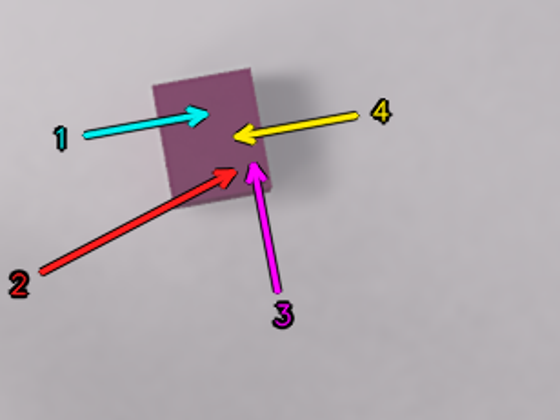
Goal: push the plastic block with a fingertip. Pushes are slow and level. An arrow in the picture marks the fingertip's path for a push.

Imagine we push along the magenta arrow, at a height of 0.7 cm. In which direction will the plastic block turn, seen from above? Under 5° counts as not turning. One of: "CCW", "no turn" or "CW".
CCW
